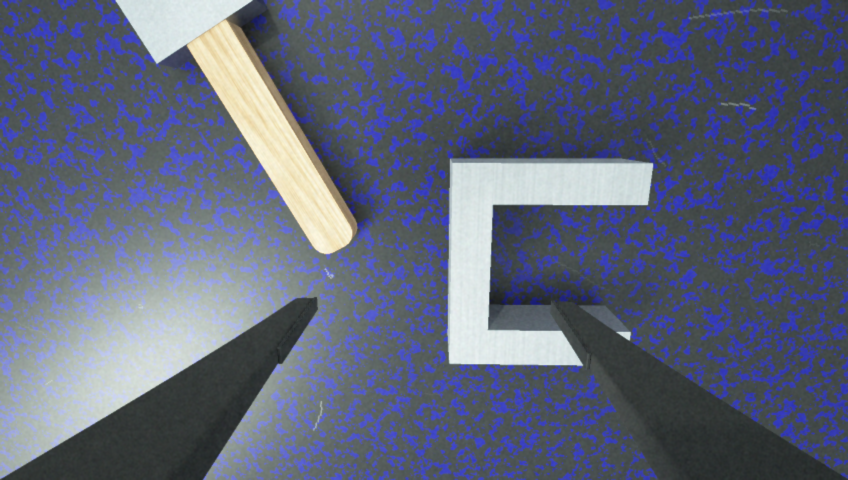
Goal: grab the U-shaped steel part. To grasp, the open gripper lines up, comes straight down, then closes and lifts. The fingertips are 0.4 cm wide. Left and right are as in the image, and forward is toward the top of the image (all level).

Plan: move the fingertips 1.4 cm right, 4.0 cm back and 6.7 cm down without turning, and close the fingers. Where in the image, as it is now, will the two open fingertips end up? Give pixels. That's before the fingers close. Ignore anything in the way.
(392, 325) and (536, 328)

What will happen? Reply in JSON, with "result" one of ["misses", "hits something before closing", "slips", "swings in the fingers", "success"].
{"result": "hits something before closing"}

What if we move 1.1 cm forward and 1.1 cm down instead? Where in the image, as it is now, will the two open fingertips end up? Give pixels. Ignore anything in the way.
(324, 257) and (543, 260)

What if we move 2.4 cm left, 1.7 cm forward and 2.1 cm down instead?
(259, 228) and (463, 230)

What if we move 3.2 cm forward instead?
(310, 194) and (559, 196)

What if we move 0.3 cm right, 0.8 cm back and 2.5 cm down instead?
(345, 296) and (537, 299)
